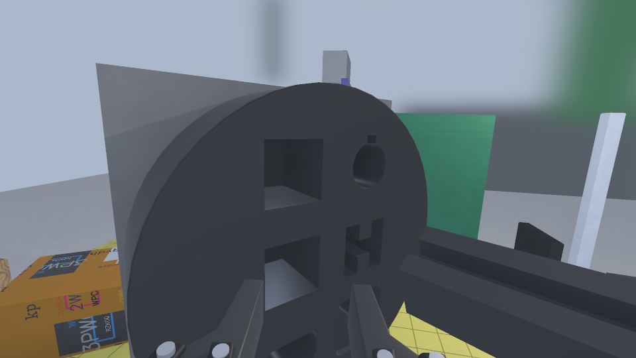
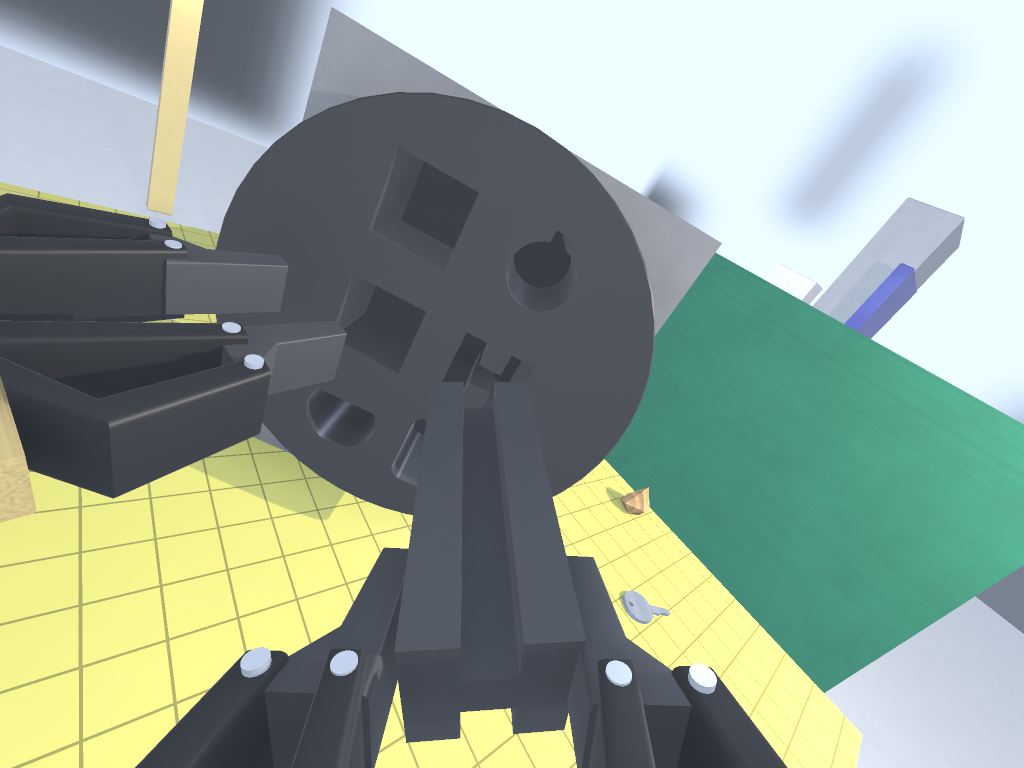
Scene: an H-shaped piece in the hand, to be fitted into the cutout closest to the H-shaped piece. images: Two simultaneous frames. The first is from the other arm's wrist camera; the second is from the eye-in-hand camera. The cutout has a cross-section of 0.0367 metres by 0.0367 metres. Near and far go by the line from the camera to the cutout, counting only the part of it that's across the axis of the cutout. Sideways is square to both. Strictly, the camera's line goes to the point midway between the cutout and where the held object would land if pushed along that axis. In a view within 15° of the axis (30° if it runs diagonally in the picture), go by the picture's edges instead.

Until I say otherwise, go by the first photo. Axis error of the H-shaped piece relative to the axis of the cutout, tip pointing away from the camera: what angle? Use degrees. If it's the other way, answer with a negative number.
-8

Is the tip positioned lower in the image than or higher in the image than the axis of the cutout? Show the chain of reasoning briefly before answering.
Tip at (416, 268), cutout at (364, 247)
Gap along the axis ≈ 40.5 mm
Pushed straight in, it lands at (366, 243)
Its miss has a component of 4.0 px up in the image
Scale that way ≈ 1.43 px/mm
Offset = 4.0 / 1.43 = 2.8 mm
=> higher

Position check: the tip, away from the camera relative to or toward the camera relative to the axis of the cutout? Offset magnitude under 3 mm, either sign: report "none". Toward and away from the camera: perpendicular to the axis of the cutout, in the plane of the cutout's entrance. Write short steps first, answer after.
The first photo: tip at (416, 268), cutout at (364, 247)
The second photo: tip at (478, 420), cutout at (484, 380)
Let g be the gap along the axis, d the offset away from the first photo's camera, and s the offset downward in the first photo
s ≈ -2.8 mm
In the first photo it looks 32.3 mm out along the axis: 0.79 g + 0.62 d + 0.01 s = 32.3
In the second photo it looks 2.4 mm across the axis (right is positive): 0.74 d - 0.67 s = 2.4
Solving: g = 40.4 mm, d = 0.7 mm
=> none

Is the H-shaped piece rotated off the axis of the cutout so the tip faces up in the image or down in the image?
down

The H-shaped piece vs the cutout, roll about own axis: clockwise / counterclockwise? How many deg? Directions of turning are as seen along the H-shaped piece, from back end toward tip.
counterclockwise, 24°

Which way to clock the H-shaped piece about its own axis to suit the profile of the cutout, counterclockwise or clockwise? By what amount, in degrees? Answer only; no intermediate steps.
clockwise, 24°
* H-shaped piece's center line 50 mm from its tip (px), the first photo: (520, 308)
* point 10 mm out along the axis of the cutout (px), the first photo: (375, 252)
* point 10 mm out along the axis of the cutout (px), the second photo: (481, 389)
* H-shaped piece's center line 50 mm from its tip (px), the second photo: (481, 512)
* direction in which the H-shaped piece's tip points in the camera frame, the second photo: [-0.09, -0.50, 0.86]
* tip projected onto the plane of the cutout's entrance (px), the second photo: (489, 378)
